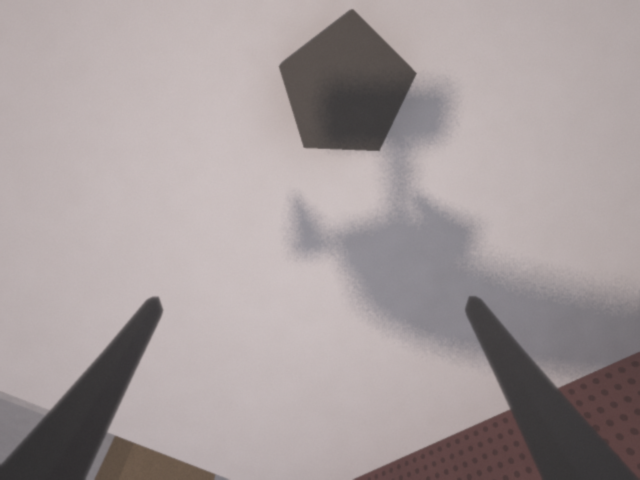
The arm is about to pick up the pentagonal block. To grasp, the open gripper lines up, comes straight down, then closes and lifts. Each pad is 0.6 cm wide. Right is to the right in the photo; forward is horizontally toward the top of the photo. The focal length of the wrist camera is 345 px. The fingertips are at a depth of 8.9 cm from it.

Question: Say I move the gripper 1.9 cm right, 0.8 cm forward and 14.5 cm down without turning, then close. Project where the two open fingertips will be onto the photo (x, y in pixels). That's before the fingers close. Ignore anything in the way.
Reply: (279, 121) and (412, 122)

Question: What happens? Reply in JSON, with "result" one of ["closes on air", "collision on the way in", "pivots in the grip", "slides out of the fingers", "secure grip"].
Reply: {"result": "secure grip"}
